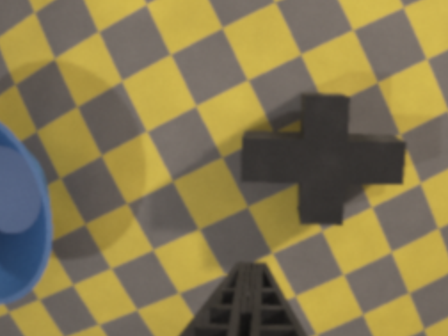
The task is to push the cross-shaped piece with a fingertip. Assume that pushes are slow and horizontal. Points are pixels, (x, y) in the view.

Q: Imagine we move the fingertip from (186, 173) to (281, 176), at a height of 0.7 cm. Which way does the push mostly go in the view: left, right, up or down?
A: right

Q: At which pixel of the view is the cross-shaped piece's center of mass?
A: (321, 157)

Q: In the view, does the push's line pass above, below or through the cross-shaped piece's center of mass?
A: Below it

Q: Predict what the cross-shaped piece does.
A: It slides, and turns counterclockwise by about 5° (seen from above).
